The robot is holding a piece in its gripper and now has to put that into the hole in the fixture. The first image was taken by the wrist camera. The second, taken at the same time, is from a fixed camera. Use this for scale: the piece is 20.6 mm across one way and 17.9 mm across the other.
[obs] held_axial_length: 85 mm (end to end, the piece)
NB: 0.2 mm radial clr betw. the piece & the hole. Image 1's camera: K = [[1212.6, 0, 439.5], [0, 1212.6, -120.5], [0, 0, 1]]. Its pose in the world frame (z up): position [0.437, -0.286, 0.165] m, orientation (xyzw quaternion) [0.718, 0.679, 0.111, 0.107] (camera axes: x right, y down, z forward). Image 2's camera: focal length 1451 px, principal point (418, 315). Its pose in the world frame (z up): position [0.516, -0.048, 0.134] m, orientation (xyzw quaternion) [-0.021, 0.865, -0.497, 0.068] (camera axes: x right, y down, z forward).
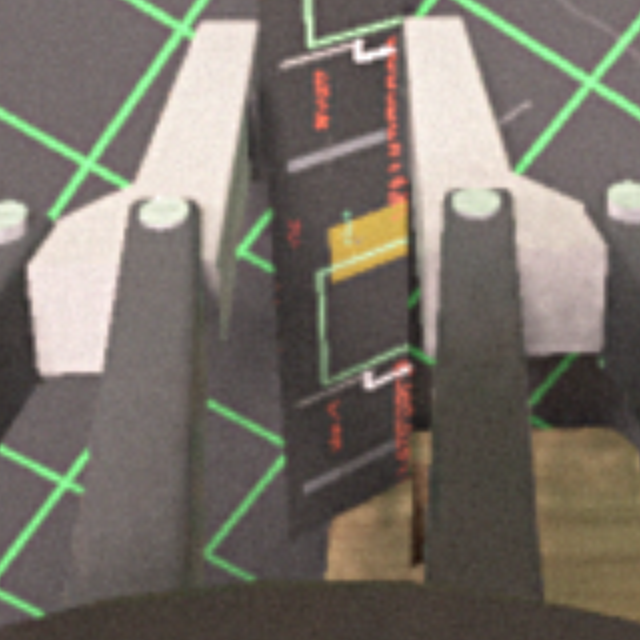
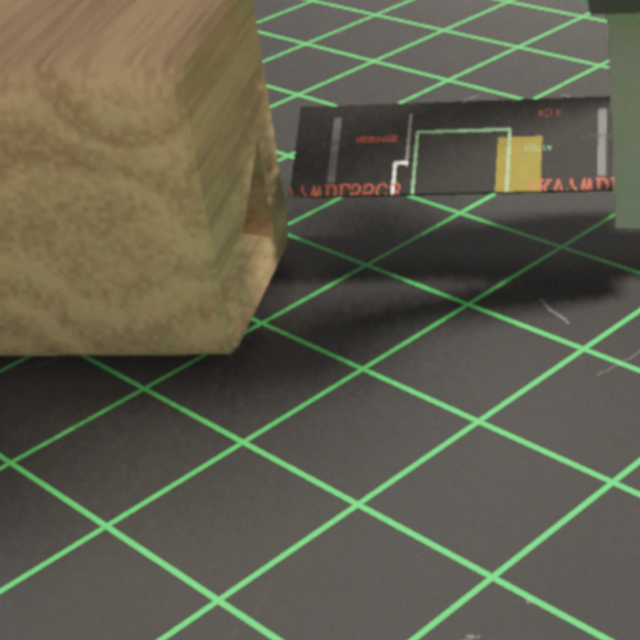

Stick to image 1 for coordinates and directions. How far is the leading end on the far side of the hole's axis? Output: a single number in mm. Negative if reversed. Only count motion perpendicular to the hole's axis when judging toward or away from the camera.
1.9

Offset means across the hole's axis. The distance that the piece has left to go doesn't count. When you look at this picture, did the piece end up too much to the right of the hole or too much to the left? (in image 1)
left

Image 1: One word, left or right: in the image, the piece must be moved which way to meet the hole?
right
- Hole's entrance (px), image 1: (451, 509)
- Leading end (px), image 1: (331, 483)
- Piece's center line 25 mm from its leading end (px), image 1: (326, 345)
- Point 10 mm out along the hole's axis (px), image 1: (451, 456)
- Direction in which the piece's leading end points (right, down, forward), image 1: [0.01, 0.95, 0.30]
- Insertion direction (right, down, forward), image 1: [0.01, 0.95, 0.30]
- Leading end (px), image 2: (302, 167)
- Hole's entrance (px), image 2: (258, 203)
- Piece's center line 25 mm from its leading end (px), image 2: (425, 163)
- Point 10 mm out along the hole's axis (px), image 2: (310, 201)
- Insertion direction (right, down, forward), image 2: [-0.98, 0.01, 0.17]
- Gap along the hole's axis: 4.3 mm
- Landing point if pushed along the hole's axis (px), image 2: (280, 167)
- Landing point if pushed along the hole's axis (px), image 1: (333, 506)
